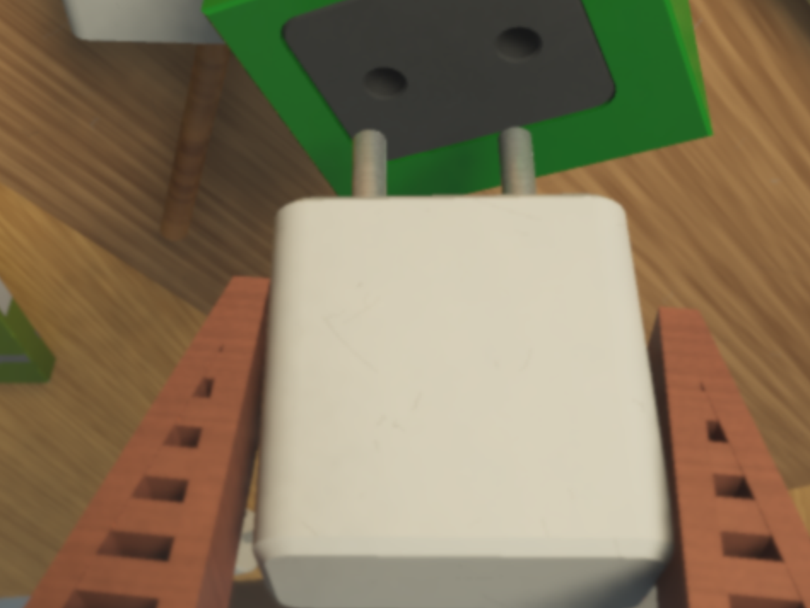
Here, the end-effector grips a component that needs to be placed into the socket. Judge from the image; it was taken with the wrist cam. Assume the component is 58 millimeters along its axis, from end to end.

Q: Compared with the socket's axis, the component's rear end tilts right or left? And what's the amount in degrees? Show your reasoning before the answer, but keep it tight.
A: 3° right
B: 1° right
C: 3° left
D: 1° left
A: Tip at [441, 136]
50 mm back along its center line: [456, 508]
If it were straight, that would be at [430, 493]
The difference has a component of 26.7 px right
At about 9.66 px/mm, that's 26.7 / 9.66 = 2.8 mm
Its rear end leans asin(2.8 / 50) = 3° that way, so its tip points left
Final answer: A
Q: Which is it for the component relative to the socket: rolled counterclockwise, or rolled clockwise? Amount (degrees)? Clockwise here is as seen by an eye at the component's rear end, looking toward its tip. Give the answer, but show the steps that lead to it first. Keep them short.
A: Across its tip, its midline runs from [353, 137] to [530, 134]
Matched to the socket, that would run from [361, 158] to [525, 112]
So it's rolled about 23° clockwise
Final answer: 23° clockwise
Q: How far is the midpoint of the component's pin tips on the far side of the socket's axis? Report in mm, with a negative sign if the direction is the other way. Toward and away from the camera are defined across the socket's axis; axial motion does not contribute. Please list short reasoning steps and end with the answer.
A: Tip at [441, 136], socket at [449, 65]
Gap along the axis ≈ 8.6 mm
Pushed straight in, it lands at [442, 90]
Its miss has a component of 25.4 px away from the camera
Scale that way ≈ 5.36 px/mm
Offset = 25.4 / 5.36 = 4.7 mm
Final answer: 4.7
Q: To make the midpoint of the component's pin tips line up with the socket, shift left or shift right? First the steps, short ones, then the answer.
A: Tip at [441, 136], socket at [449, 65]
Gap along the axis ≈ 8.6 mm
Pushed straight in, it lands at [442, 90]
Its miss has a component of 6.3 px left
Scale that way ≈ 7.44 px/mm
Offset = 6.3 / 7.44 = 0.8 mm
Final answer: Right
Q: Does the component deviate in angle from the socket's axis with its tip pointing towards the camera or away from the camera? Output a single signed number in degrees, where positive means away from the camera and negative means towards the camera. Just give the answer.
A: -4
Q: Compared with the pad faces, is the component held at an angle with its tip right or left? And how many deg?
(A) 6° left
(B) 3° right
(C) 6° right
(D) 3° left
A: A
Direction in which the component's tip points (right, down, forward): [0.02, -0.82, 0.57]
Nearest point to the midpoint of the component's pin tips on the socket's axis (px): [448, 111]
